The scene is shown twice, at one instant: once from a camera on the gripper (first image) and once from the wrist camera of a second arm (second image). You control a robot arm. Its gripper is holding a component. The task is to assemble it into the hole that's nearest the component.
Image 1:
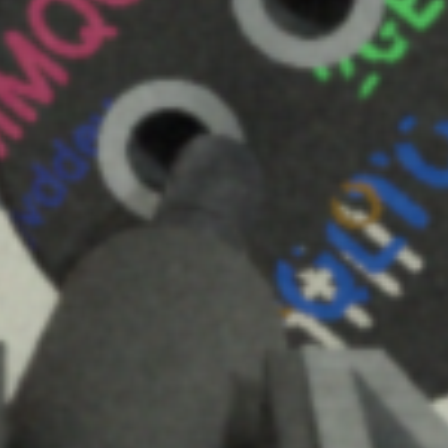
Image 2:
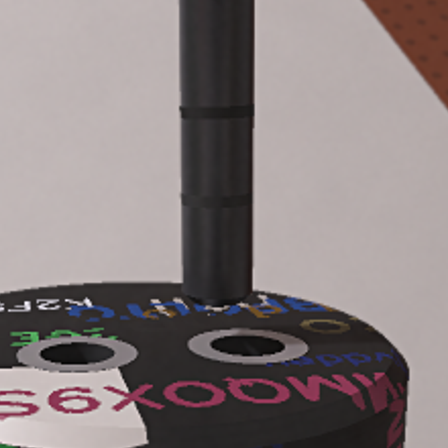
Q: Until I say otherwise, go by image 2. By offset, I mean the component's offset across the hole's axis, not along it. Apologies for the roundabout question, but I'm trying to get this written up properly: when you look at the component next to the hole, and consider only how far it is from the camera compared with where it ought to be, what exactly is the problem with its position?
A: It's too far from the camera
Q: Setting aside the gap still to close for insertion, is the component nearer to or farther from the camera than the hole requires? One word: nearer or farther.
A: farther
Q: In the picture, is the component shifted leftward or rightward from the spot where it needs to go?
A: It's shifted leftward.
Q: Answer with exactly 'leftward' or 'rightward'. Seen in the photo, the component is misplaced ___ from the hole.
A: leftward
